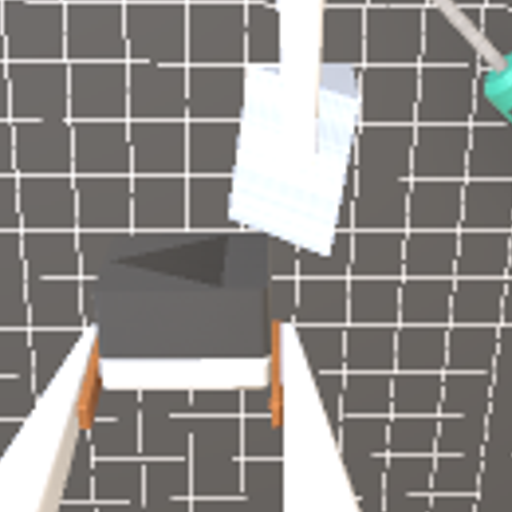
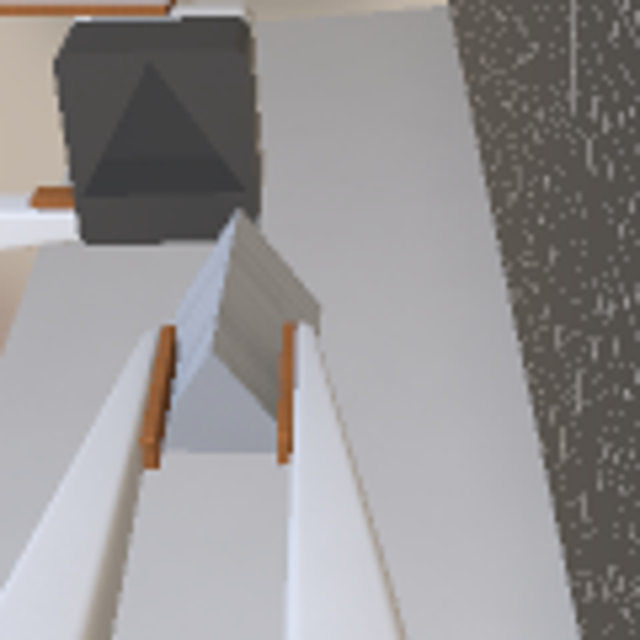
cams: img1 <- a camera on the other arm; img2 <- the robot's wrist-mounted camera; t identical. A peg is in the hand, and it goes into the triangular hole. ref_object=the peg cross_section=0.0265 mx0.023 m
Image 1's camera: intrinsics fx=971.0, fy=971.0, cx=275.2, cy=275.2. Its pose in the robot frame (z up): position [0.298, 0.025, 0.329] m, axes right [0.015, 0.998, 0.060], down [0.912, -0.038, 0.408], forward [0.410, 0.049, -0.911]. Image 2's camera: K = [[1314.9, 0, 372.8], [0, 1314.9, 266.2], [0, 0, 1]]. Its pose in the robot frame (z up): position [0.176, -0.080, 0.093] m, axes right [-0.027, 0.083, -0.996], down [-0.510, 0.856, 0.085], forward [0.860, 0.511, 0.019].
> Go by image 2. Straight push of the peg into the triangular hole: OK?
Not yet. Tilt the peg's rear end 10.0° toward the camera, pivoting on its leading end. Shift the peg 18.6 mm left and 19.9 mm toward the camera. Then push it straight in.
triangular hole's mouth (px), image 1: [186, 259]
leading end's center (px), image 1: [294, 226]
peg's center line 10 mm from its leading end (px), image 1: [301, 186]
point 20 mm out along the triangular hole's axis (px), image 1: [181, 172]
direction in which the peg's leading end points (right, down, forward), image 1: [-0.15, 0.87, 0.47]
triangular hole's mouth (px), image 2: [159, 151]
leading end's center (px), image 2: [246, 274]
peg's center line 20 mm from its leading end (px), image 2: [232, 351]
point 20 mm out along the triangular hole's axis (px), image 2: [145, 206]
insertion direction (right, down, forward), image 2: [-0.03, -0.51, 0.86]
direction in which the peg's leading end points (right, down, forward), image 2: [0.04, -0.64, 0.77]
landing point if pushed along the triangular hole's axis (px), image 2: [247, 267]
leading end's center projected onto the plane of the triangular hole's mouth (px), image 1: [294, 235]

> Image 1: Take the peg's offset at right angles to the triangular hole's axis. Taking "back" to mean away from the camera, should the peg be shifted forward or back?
forward

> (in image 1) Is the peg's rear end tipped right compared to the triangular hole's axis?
yes
